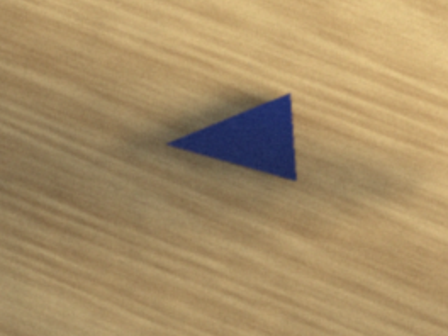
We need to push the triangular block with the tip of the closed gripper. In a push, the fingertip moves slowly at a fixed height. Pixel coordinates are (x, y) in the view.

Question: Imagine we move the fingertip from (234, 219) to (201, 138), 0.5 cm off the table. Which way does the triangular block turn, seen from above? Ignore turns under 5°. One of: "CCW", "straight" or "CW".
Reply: CW
